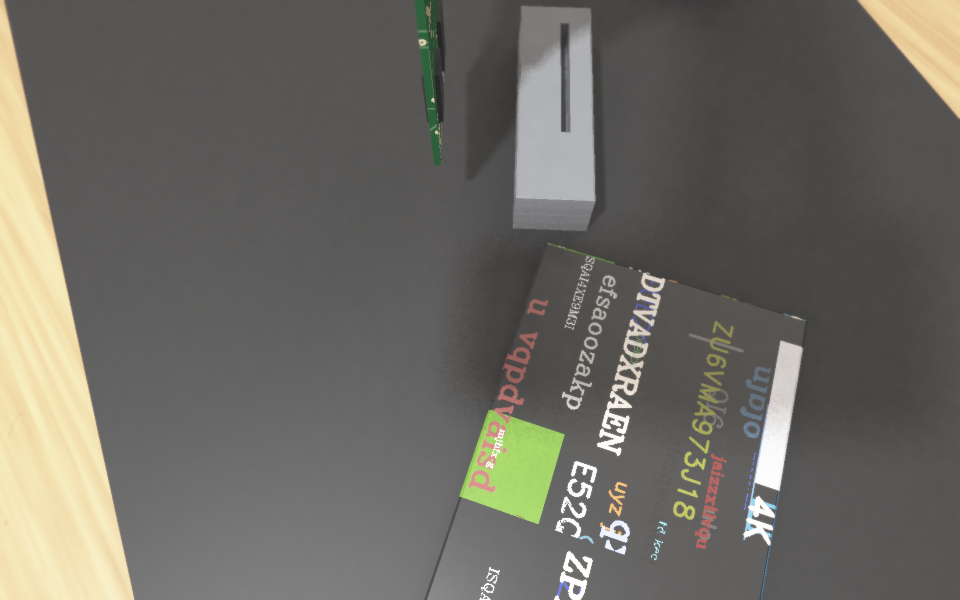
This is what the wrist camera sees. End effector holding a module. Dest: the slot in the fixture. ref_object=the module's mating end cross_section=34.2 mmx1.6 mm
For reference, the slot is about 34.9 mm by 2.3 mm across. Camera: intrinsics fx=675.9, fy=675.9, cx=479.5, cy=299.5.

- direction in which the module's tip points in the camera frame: [0.01, 0.39, 0.92]
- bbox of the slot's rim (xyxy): [560, 23, 570, 132]
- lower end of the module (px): [439, 105]
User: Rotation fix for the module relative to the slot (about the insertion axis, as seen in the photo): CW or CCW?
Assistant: CW
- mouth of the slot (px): [565, 75]
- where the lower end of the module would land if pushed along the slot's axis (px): [440, 122]
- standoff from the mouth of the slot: 6.3 mm
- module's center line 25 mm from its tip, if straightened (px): [432, 25]
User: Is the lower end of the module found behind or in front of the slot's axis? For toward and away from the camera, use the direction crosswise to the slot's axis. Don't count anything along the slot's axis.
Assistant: in front
